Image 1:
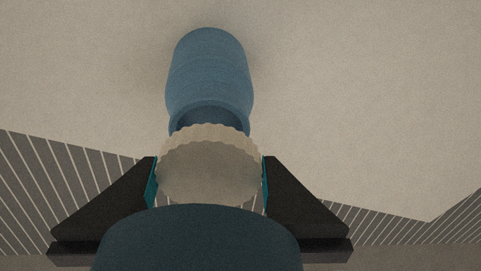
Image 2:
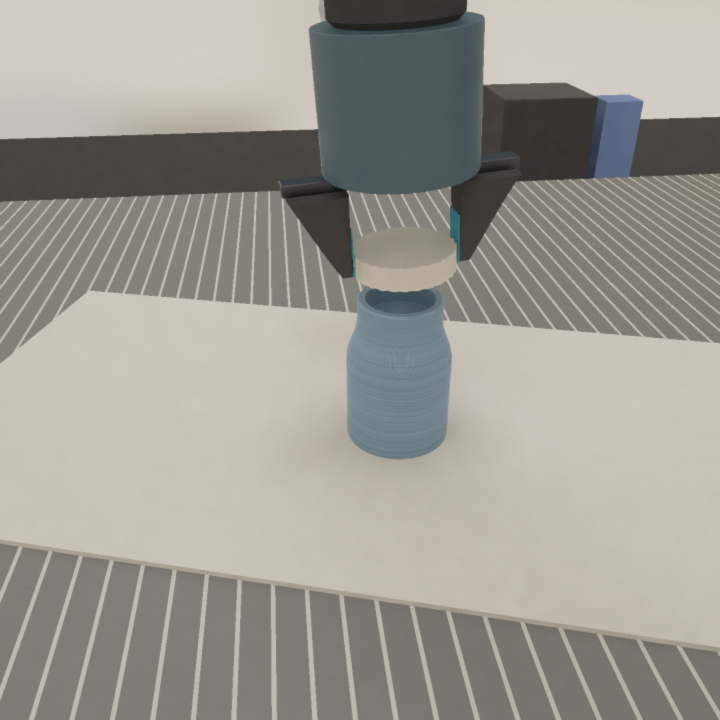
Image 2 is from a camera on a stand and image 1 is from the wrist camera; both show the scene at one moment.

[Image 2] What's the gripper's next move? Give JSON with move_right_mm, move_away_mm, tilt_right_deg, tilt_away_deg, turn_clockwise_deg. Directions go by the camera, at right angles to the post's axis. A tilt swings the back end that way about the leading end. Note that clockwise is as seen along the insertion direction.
{"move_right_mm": -1.4, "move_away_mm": 4.3, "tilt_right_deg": 3, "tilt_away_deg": 1, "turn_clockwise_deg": 0}
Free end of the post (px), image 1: x=209, y=133
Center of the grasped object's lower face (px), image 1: x=210, y=162
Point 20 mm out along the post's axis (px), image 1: x=209, y=157
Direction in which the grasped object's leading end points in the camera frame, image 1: [-0.02, -0.66, 0.75]
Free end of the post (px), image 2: x=400, y=297
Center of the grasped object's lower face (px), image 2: x=404, y=268
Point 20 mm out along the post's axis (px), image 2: x=401, y=263
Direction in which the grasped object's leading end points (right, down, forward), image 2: [0.06, 0.84, 0.53]
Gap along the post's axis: 1.88 cm
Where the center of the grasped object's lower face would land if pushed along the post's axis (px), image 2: x=403, y=301
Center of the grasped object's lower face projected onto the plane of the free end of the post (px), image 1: x=210, y=138
